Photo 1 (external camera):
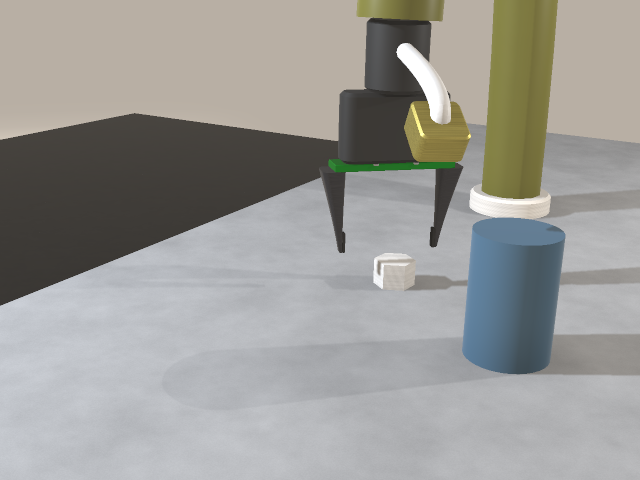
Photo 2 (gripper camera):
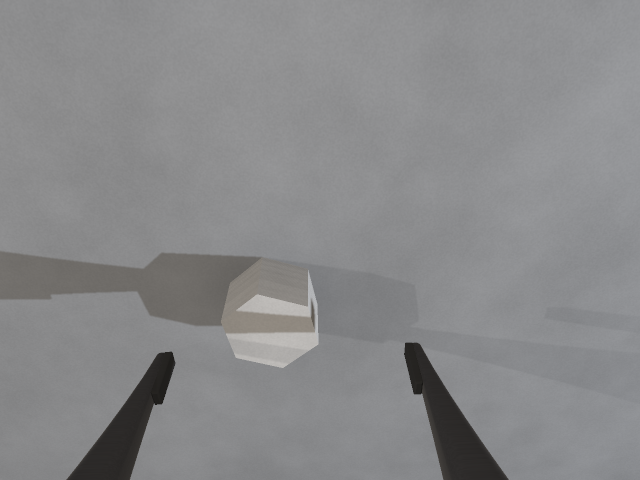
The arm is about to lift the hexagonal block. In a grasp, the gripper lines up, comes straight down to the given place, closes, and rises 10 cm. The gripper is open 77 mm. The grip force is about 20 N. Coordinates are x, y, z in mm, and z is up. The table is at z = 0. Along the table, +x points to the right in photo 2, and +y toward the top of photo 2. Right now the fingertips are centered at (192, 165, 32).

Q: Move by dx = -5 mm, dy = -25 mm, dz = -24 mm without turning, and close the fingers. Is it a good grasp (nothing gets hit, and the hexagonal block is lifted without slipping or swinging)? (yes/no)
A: no

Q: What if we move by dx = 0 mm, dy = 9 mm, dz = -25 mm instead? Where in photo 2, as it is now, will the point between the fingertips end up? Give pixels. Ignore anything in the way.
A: (290, 285)

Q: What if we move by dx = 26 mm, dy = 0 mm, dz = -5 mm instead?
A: (365, 341)
